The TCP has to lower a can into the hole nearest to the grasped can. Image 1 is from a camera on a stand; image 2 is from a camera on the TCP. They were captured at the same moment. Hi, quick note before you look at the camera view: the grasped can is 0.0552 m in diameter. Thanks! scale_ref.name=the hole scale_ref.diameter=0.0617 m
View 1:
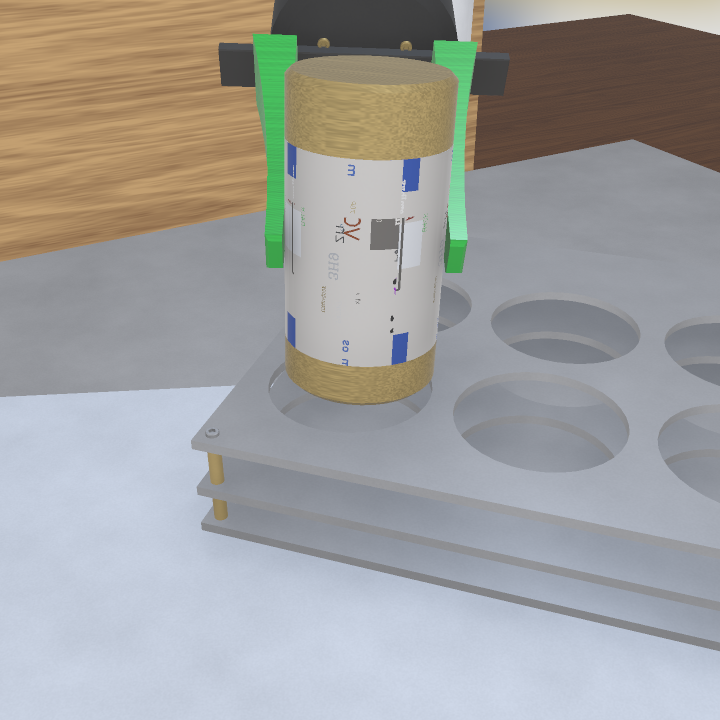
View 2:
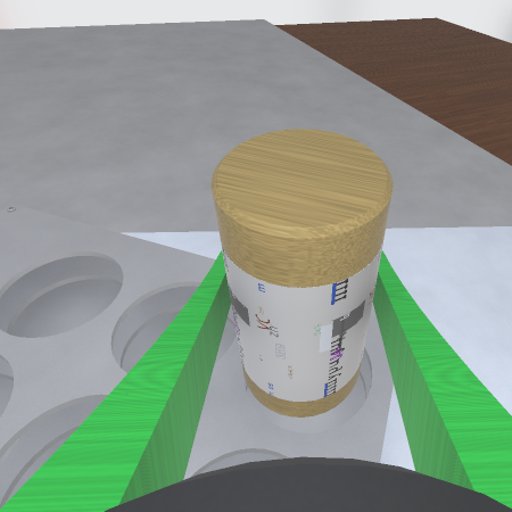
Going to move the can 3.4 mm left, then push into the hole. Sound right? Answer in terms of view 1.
No. Swing the can's back end 2° left and 4° to the near side, pivoting on its lower end. Then make that move, and slide it straight in.
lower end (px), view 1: (359, 370)
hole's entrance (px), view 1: (350, 384)
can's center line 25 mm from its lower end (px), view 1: (361, 309)
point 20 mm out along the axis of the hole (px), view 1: (350, 338)
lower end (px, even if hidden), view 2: (302, 358)
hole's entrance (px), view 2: (308, 366)
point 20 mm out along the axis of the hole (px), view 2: (311, 341)
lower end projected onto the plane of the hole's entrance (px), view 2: (301, 366)
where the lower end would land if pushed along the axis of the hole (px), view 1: (359, 384)
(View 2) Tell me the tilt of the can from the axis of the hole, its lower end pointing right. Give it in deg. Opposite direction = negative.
+2
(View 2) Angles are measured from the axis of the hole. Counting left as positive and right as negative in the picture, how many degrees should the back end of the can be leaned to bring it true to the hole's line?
-2°
